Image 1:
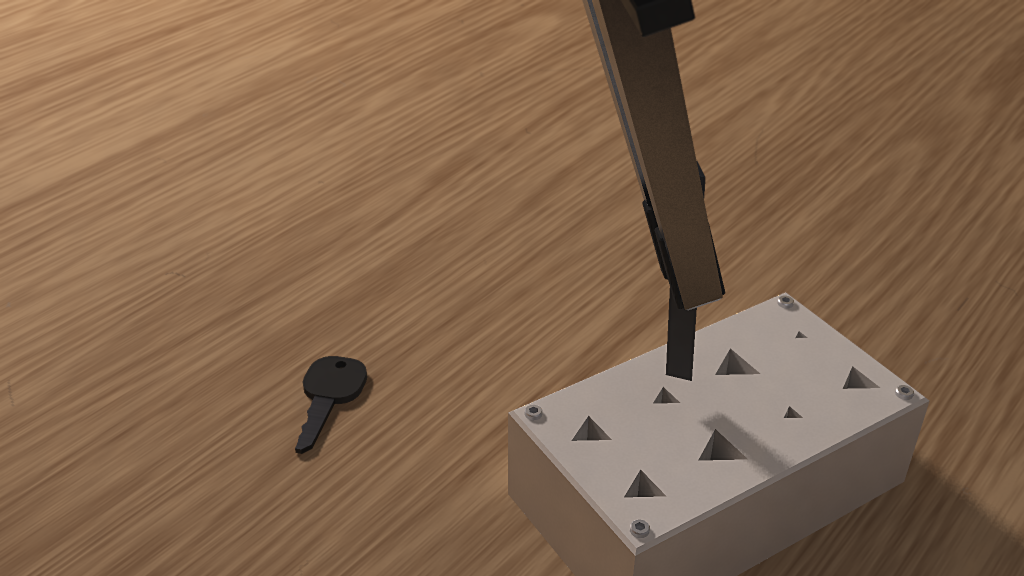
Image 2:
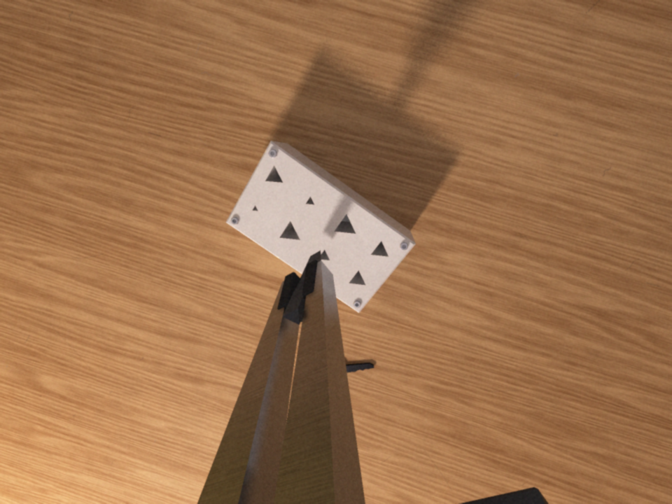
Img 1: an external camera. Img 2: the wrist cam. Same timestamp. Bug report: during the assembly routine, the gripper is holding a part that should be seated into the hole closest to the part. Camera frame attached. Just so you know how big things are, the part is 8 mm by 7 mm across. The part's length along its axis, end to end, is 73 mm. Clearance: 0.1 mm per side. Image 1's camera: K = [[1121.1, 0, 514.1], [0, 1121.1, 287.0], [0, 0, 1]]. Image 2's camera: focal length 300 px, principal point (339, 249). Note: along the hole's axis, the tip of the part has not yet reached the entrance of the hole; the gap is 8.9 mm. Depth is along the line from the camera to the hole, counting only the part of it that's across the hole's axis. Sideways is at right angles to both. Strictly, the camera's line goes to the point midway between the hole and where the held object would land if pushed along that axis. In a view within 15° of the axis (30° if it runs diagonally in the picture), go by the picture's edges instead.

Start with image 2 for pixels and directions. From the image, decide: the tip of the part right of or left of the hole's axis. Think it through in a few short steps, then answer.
Tip at (317, 256), hole at (324, 256)
Gap along the axis ≈ 8.9 mm
Pushed straight in, it lands at (319, 251)
Its miss has a component of 5.9 px left
Scale that way ≈ 1.49 px/mm
Offset = 5.9 / 1.49 = 4.0 mm
Answer: Left
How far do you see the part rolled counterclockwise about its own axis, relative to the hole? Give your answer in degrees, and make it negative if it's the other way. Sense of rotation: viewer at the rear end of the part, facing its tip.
-24
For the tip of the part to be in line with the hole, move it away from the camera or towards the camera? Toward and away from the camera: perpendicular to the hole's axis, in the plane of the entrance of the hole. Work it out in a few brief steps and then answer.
Image 2: tip at (317, 256), hole at (324, 256)
Image 1: tip at (680, 372), hole at (665, 397)
Let g be the gap along the axis, d the offset away from image 2's camera, and s the offset to the right in image 2
s ≈ -4.0 mm
In image 2 it looks 1.9 mm out along the axis: 0.36 g + 0.93 d + 0.03 s = 1.9
In image 1 it looks 7.9 mm out along the axis: 0.74 g + 0.46 d - 0.5 s = 7.9
Solving: g = 8.7 mm, d = -1.2 mm
Answer: Away
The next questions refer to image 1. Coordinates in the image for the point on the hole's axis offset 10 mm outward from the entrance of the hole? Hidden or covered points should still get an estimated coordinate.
(668, 373)
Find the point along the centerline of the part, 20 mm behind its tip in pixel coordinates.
(683, 323)
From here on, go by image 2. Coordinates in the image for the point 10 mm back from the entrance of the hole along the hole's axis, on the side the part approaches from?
(321, 261)
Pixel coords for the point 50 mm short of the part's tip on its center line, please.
(303, 291)
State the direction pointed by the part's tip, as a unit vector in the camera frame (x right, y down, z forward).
[0.07, -0.33, 0.94]
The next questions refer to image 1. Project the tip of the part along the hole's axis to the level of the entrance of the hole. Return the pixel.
(678, 394)
